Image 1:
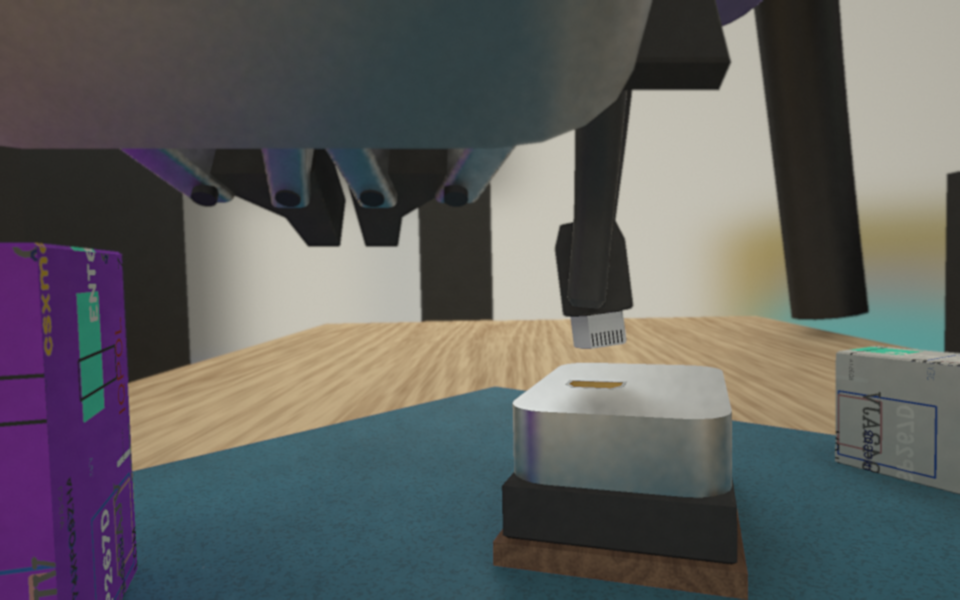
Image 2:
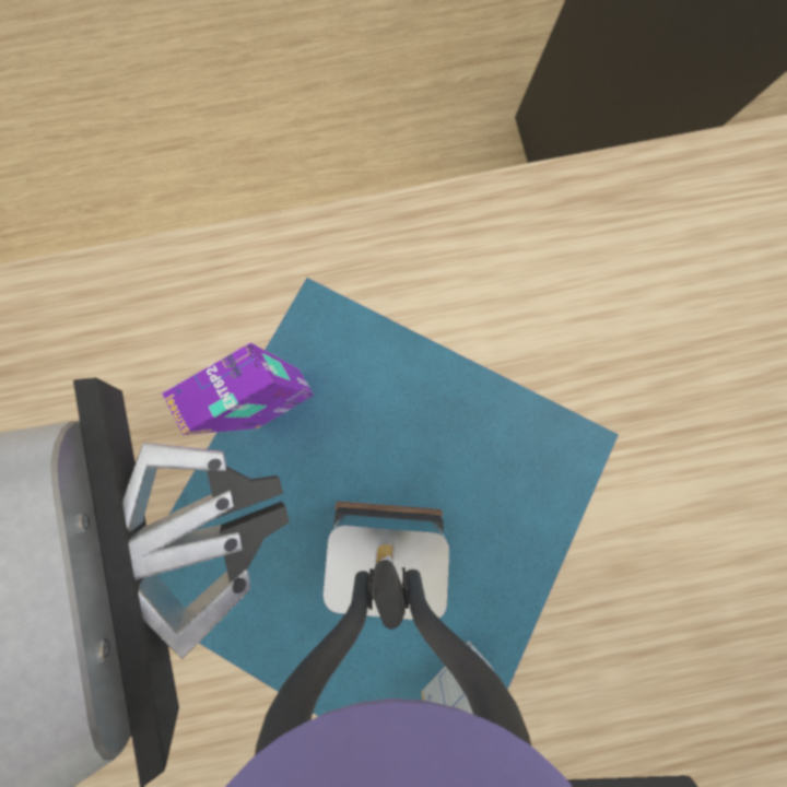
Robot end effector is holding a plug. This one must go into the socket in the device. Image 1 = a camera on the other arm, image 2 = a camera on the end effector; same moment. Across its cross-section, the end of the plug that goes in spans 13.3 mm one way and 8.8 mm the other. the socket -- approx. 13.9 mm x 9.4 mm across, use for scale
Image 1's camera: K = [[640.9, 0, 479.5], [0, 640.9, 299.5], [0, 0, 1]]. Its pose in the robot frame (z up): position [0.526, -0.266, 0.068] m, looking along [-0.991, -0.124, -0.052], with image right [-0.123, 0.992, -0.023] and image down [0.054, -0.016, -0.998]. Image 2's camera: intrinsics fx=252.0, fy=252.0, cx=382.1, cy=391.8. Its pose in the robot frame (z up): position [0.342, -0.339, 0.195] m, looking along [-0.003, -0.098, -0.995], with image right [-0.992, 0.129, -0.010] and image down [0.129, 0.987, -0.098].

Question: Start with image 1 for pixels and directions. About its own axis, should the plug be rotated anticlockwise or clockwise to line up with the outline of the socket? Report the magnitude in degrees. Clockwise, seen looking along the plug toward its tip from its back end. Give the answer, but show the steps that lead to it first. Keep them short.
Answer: Across its tip, its midline runs from [579, 348] to [625, 341]
Matched to the socket, that would run from [578, 347] to [627, 343]
So it's rolled about 28° anticlockwise
=> Clockwise, 28 degrees

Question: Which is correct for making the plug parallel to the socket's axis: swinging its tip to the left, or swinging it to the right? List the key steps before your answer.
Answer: Tip at [602, 345]
10 mm back along its center line: [597, 308]
If it were straight, that would be at [601, 308]
The difference has a component of 4.1 px to the left
At about 3.77 px/mm, that's 4.1 / 3.77 = 1.1 mm
Its back end leans asin(1.1 / 10) = 6° that way, so its tip points to the right
=> Left

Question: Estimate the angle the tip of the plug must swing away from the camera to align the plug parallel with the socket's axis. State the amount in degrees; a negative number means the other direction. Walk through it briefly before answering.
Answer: If it were straight, the plug would be seen about 83° from end-on
It's seen about 84° from end-on
Its back end leans 84 - 83 = 1° further from the camera, so its tip points nearer to the camera
=> 1

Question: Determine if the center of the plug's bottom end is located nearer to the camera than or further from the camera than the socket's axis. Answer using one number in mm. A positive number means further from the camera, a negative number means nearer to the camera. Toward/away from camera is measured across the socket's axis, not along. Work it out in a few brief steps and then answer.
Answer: Image 1: tip at [602, 345], socket at [595, 384]
Image 2: tip at [387, 570], socket at [384, 556]
Let g be the gap along the axis, d the offset away from image 1's camera, and s the offset to the right in image 1
s ≈ 2.1 mm
In image 1 it looks 10.6 mm out along the axis: 0.98 g + 0.18 d = 10.6
In image 2 it looks 1.8 mm across the axis (right is positive): 1.0 d + 0.08 s = 1.8
Solving: g = 10.5 mm, d = 1.6 mm
=> 1.6
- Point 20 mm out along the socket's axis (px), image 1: [594, 310]
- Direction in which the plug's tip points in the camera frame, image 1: [0.13, 0.99, 0.02]
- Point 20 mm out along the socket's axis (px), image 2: [384, 577]
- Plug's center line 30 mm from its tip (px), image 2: [388, 604]
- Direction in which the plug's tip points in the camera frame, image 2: [0.00, 0.21, 0.98]
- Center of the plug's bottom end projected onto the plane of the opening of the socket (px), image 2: [387, 560]
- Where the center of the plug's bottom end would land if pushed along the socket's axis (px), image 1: [602, 383]
